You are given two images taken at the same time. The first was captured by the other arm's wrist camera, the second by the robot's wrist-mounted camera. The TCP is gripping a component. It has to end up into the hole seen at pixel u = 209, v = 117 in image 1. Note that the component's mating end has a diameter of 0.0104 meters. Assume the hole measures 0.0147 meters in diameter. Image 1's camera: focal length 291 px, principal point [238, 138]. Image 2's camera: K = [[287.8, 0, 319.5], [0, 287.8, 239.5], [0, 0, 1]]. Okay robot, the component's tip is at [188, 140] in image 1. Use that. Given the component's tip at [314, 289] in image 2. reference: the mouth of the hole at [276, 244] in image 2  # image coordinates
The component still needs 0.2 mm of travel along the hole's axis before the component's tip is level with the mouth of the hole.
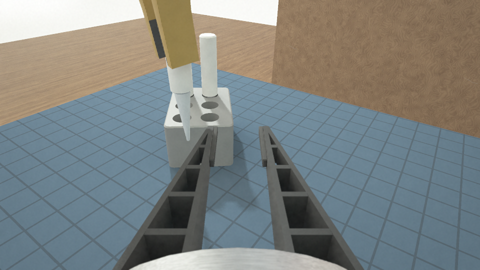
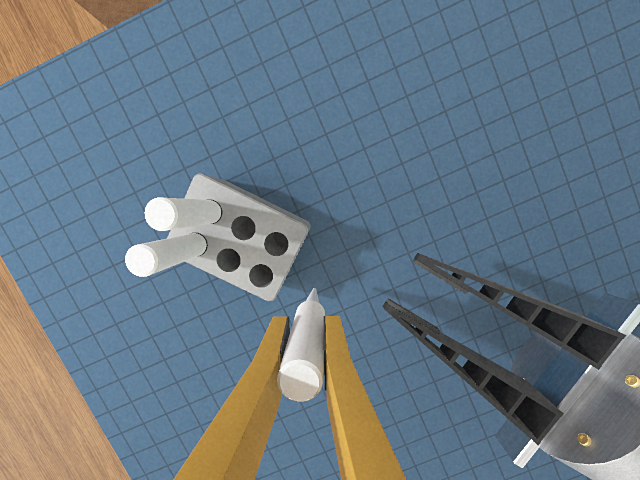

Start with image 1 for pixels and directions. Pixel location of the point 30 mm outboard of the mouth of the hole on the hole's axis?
[208, 81]

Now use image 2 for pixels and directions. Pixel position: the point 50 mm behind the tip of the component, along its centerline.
[308, 325]

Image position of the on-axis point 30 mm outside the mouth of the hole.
[266, 252]

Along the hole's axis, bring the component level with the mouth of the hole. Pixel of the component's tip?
[314, 289]

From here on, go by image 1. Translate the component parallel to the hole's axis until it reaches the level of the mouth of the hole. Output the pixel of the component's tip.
[188, 140]

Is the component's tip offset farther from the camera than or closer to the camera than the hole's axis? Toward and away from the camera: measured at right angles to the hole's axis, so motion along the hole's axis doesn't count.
Closer

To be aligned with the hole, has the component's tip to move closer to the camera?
No

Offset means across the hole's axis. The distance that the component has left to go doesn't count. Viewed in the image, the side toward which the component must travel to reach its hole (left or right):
Right

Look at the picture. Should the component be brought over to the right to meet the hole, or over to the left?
right

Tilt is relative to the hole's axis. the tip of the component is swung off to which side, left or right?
right

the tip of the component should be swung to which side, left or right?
left

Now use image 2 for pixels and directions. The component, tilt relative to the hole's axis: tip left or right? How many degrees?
Right, 1°
